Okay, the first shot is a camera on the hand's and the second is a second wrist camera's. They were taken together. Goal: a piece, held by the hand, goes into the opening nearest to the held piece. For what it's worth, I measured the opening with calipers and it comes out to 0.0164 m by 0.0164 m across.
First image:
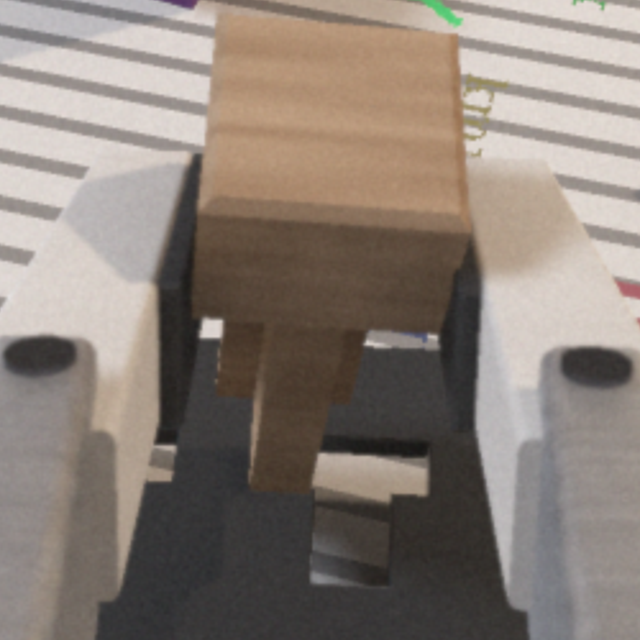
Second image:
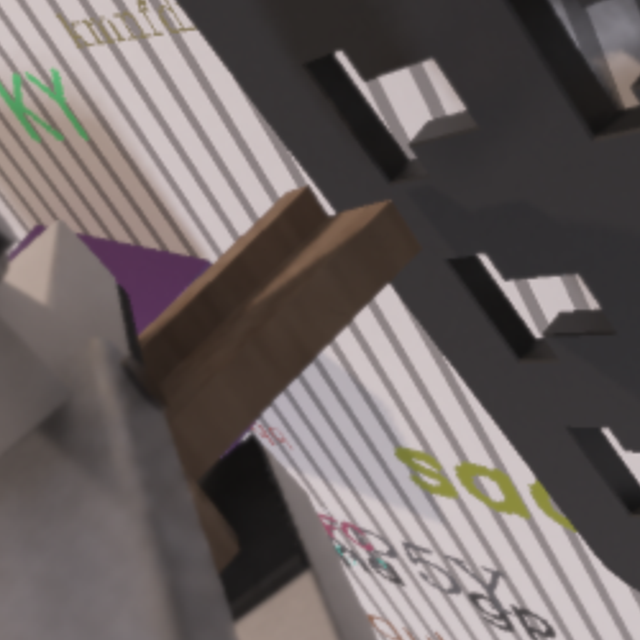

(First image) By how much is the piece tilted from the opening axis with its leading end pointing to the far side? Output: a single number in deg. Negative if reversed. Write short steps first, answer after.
If it were straight, the piece would be seen about 28° from end-on
It's seen about 27° from end-on
Its tail end leans 28 - 27 = 1° to the near side, so its leading end points to the far side
Answer: 1
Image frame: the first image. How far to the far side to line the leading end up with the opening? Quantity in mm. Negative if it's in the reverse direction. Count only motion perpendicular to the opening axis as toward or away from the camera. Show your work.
The first image: leading end at (282, 427), opening at (352, 508)
The second image: leading end at (362, 234), opening at (398, 111)
Let g be the gap along the axis, d the offset away from the first image's camera, and s the offset to the right in the first image
s ≈ -7.7 mm
In the first image it looks 7.6 mm out along the axis: 0.43 g + 0.9 d + 0.05 s = 7.6
In the second image it looks 11.4 mm out along the axis: 0.82 g + 0.54 d - 0.2 s = 11.4
Solving: g = 9.0 mm, d = 4.6 mm
Answer: -4.6
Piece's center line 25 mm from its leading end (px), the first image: (304, 299)
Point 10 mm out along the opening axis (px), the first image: (355, 464)
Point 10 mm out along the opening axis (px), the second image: (340, 179)
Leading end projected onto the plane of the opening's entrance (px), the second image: (411, 176)
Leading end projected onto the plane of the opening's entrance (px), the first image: (282, 467)
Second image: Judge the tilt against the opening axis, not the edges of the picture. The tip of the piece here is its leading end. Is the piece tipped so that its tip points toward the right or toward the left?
Its tip points toward the right.
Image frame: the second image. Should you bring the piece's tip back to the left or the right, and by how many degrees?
The left, 5°
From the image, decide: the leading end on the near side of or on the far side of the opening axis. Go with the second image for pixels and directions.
Far side
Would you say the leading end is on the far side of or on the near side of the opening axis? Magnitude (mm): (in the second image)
7.1 mm to the far side
